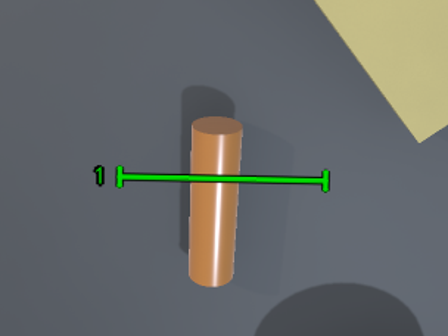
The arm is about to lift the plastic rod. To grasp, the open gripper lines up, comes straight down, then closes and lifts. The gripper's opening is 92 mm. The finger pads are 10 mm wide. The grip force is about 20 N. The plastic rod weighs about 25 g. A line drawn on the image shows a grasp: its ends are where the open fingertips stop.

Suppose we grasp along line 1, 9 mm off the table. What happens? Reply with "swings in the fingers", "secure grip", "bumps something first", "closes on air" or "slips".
secure grip
